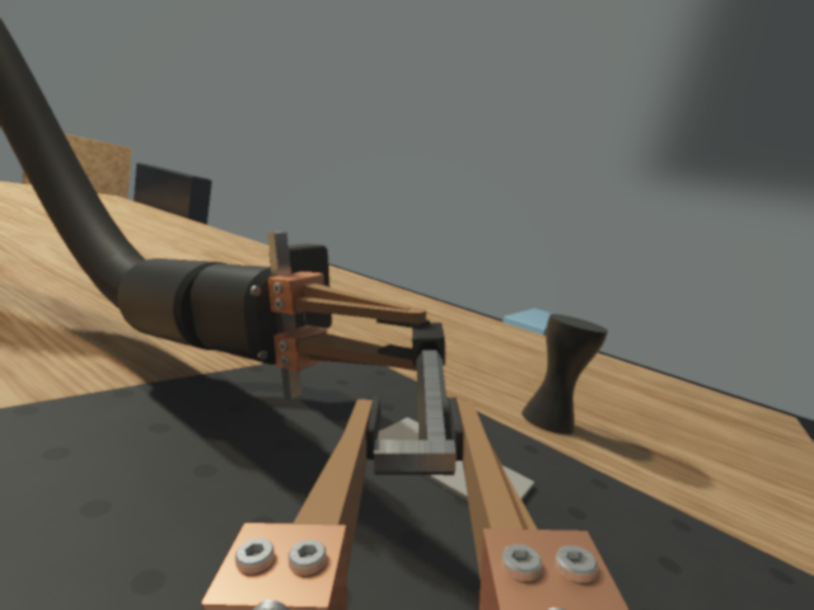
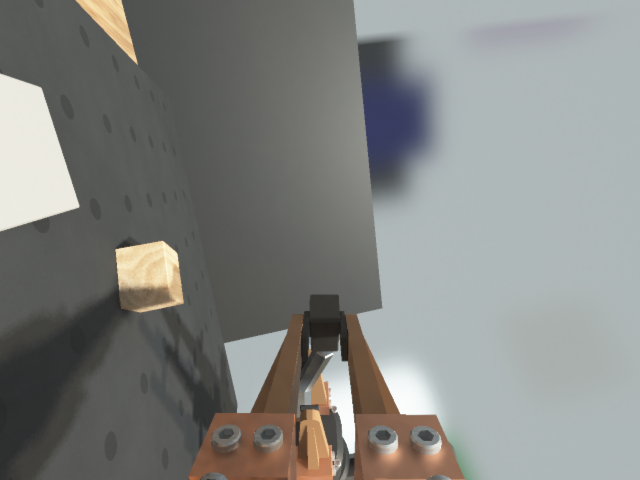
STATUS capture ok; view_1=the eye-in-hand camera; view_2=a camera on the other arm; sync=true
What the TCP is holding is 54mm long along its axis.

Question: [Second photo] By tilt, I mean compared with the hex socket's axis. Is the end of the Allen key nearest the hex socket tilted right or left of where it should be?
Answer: right
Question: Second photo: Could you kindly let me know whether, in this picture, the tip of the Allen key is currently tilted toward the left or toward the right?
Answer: The tip is tilted toward the right.
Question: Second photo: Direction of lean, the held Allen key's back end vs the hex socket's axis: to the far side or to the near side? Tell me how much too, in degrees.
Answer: Far side, 0.5 degrees
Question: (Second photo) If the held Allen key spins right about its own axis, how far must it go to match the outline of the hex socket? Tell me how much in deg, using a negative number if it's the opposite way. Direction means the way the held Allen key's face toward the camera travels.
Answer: -2.1
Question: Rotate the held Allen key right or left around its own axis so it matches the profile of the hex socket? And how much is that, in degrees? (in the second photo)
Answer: Left, 2.1 degrees
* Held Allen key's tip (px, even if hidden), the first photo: [429, 359]
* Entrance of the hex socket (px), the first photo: [428, 352]
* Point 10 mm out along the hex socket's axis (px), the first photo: [429, 360]
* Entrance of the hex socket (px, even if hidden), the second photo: [324, 337]
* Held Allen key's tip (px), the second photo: [324, 348]
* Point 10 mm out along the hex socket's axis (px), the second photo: [324, 348]
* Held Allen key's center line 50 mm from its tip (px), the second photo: [302, 387]
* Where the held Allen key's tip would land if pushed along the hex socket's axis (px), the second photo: [324, 338]
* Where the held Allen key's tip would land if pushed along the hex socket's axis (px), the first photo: [428, 351]
